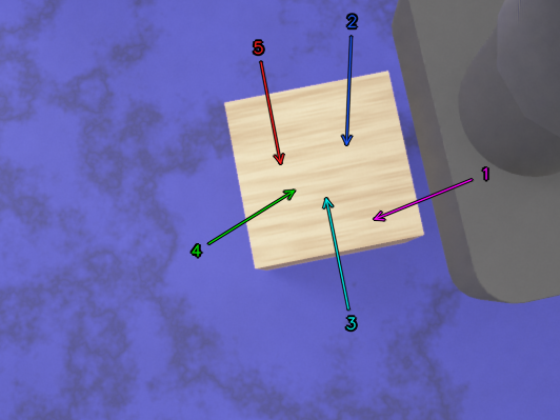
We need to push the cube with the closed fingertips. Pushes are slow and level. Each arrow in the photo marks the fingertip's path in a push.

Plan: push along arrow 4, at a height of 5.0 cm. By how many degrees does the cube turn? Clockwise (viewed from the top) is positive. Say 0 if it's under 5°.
0
